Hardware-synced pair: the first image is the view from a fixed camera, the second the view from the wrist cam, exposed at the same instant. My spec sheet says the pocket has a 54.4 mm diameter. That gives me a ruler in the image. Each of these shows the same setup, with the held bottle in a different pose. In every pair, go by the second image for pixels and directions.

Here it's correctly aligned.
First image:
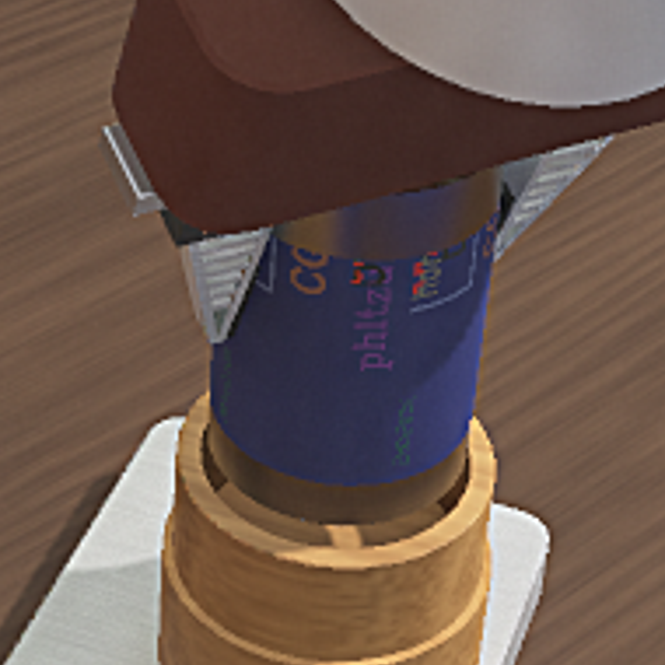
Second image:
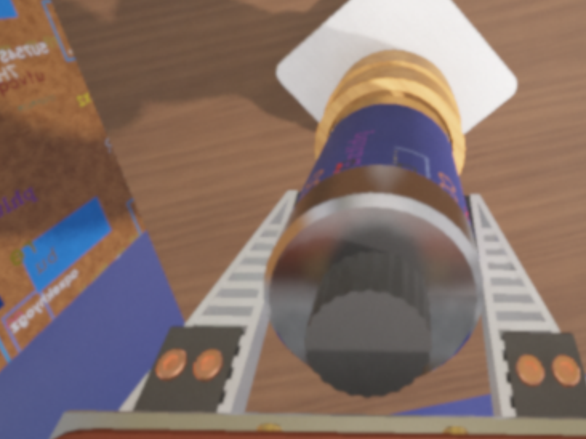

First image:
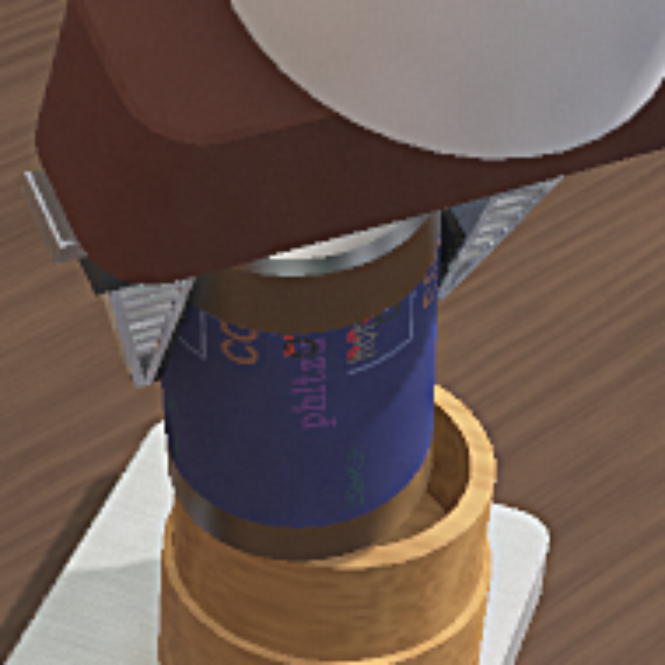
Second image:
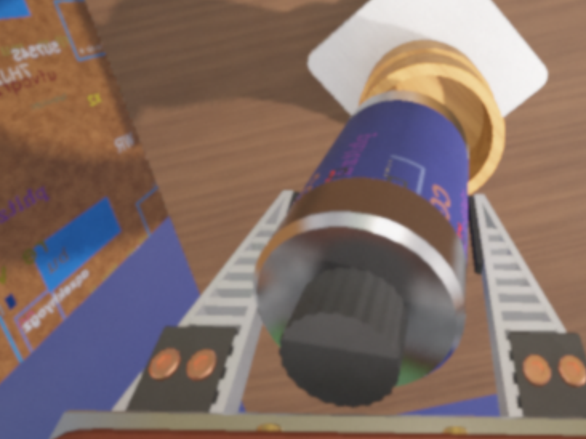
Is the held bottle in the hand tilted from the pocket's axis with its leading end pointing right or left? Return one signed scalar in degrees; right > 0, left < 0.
8.4
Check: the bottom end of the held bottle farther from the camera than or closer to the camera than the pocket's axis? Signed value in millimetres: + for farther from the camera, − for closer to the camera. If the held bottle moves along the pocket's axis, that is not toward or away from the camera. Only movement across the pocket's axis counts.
2
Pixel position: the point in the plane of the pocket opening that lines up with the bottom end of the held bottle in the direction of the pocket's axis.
[405, 142]
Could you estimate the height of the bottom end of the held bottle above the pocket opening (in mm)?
4

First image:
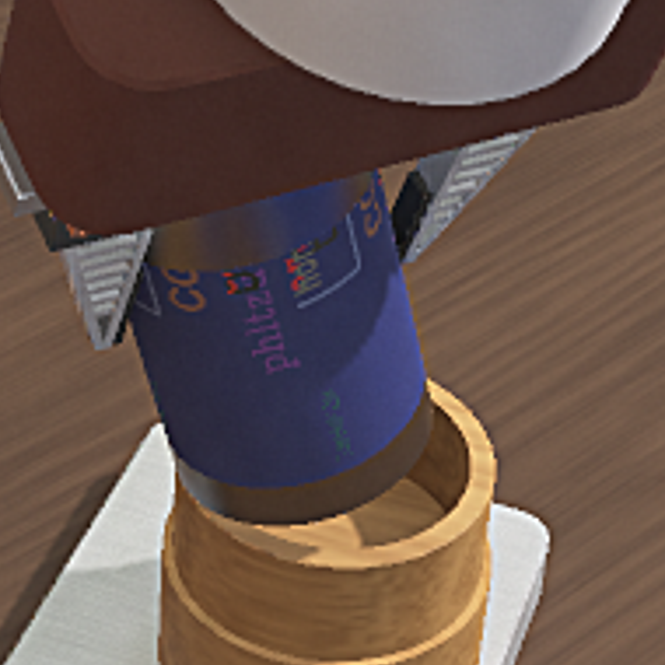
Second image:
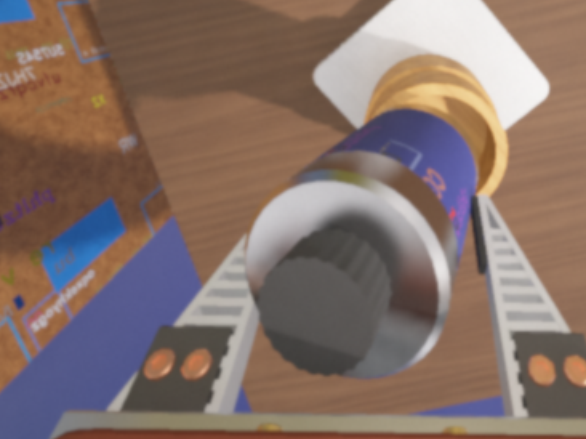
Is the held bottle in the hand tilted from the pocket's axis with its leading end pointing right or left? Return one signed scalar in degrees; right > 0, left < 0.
13.4
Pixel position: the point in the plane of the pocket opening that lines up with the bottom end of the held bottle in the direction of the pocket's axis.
[416, 155]
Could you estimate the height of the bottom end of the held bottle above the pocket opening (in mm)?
8

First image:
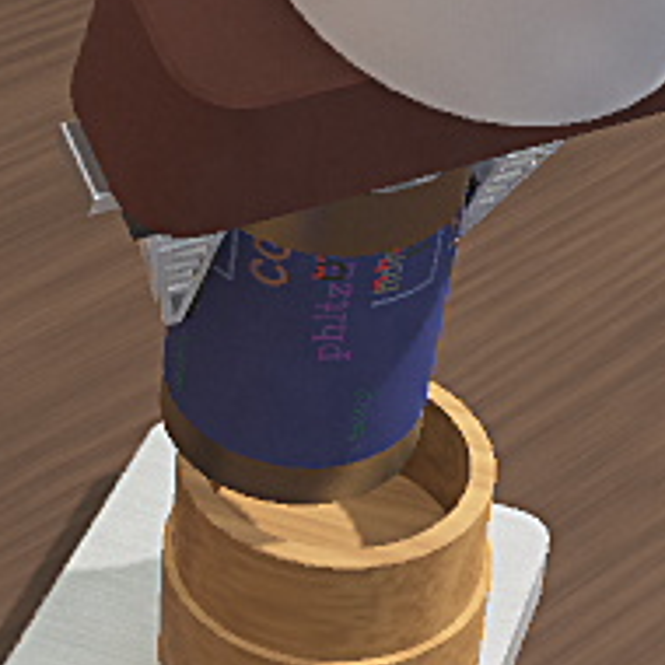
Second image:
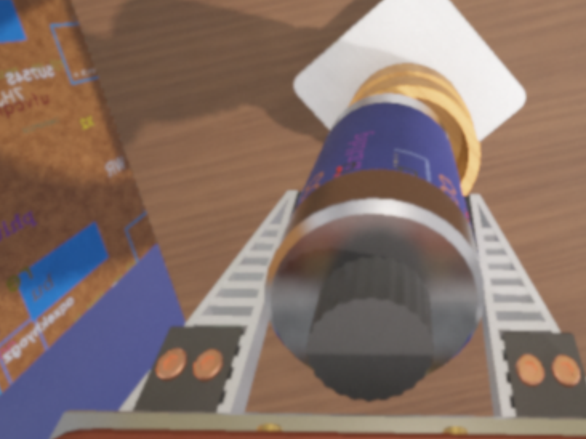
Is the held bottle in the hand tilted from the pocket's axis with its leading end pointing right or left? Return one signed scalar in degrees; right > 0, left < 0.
-0.3
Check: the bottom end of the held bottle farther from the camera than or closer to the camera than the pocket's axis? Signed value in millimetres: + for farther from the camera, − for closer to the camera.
-5
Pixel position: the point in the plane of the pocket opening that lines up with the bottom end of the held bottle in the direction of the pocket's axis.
[389, 144]
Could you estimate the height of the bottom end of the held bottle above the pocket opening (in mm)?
9
